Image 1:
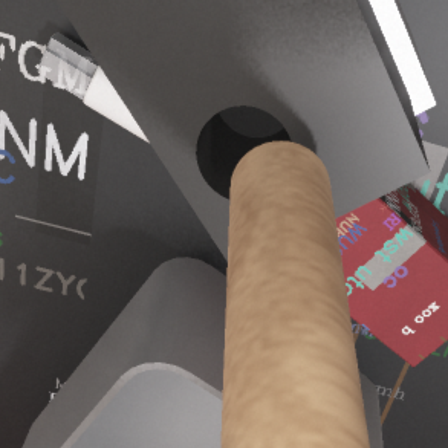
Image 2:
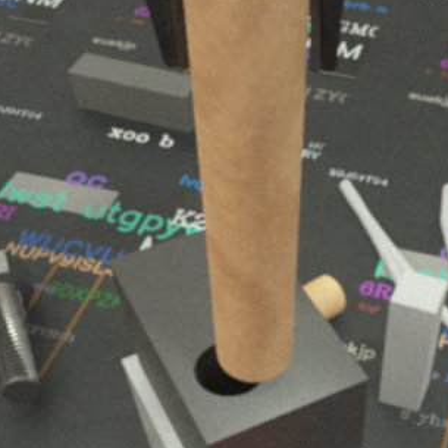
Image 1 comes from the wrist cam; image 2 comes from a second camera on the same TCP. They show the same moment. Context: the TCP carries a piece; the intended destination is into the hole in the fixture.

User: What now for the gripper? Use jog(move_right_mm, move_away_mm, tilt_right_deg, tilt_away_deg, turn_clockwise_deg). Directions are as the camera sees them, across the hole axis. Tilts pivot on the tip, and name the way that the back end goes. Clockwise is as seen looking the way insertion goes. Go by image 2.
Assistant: jog(-6.6, 3.5, -3, 4, 0)
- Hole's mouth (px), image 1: (244,156)
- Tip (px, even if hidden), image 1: (280,185)
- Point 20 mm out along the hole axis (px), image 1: (236,200)
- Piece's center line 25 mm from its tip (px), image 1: (284,258)
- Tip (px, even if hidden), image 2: (254,355)
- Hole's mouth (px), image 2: (230,368)
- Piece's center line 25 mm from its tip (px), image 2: (253,286)
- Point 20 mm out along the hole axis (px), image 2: (222,313)
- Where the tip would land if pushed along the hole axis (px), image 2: (257,375)
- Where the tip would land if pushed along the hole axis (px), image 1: (281,168)
